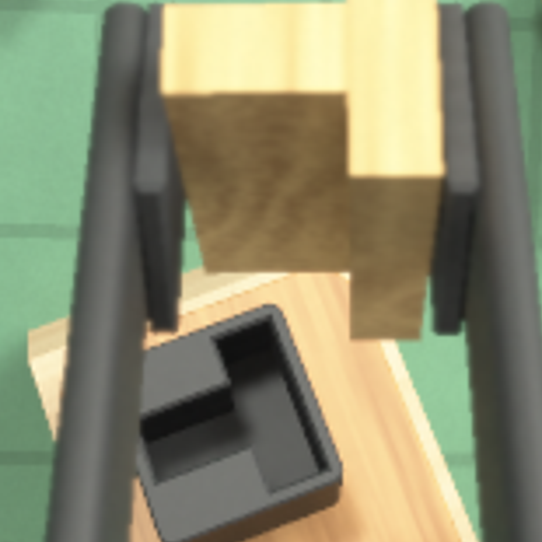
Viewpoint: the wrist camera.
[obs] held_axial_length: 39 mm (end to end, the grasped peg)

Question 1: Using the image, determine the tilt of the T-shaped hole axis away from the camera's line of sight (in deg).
11 degrees
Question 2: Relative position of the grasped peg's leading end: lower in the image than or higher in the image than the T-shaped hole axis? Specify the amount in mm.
Higher, 2.6 mm
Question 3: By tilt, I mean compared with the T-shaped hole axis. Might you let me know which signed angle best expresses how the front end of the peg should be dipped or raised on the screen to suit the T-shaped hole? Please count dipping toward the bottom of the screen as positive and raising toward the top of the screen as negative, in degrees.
-2°
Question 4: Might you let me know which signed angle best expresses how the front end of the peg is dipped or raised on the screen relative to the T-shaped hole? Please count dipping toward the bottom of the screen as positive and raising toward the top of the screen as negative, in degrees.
+2°
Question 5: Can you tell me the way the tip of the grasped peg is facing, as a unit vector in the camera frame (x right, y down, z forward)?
[0.03, 0.43, 0.90]
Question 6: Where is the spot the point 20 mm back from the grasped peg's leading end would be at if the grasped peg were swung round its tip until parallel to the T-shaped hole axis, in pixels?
(312, 162)
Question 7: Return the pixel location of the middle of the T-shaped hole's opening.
(221, 420)
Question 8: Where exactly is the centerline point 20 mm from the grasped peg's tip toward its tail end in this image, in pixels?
(306, 152)
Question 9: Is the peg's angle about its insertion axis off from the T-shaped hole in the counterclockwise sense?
No.
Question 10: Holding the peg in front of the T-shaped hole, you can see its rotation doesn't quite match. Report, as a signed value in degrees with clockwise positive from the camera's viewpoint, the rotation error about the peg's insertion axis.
+21 degrees
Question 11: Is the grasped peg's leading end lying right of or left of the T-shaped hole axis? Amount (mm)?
Right, 10.7 mm
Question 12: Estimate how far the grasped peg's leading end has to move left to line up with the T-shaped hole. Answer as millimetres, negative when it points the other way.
+10.7
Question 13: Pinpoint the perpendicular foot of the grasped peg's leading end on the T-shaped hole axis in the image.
(188, 267)
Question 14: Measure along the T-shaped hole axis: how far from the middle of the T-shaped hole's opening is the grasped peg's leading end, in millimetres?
Hard to tell when looking along the axis: about 53 to 76 mm. A look from the side would settle it.
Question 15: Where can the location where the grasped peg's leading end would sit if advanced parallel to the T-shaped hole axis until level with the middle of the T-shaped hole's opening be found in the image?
(309, 399)
